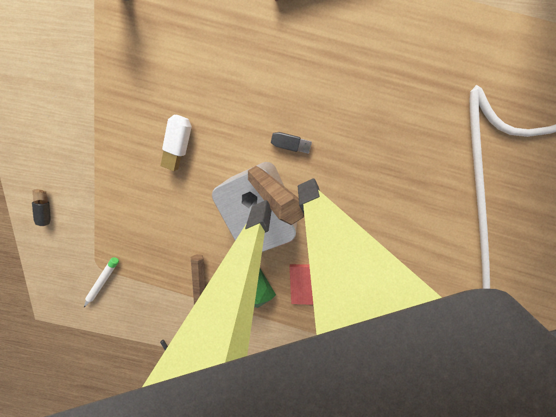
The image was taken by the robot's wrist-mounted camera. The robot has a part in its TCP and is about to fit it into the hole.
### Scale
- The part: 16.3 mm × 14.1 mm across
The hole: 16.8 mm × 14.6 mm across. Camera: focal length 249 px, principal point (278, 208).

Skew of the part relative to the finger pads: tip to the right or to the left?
Left
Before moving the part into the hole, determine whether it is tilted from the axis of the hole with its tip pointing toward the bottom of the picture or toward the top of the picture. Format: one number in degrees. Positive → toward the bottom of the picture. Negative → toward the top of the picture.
-0.7
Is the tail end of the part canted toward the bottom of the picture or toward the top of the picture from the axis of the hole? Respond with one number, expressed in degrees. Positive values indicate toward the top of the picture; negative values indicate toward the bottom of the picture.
-0.7
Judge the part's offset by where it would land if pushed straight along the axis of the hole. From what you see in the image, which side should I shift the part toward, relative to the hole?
The left
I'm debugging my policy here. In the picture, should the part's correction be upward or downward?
Downward
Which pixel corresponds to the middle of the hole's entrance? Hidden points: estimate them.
(249, 200)
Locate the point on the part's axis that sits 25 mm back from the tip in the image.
(262, 181)
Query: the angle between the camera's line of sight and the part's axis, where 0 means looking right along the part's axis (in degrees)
16.2
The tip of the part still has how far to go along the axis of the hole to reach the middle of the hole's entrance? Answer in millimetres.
Hard to tell at this size: roughly 1 to 25 mm. A closer look would settle it.
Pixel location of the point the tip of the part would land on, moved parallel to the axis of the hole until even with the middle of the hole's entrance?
(256, 173)
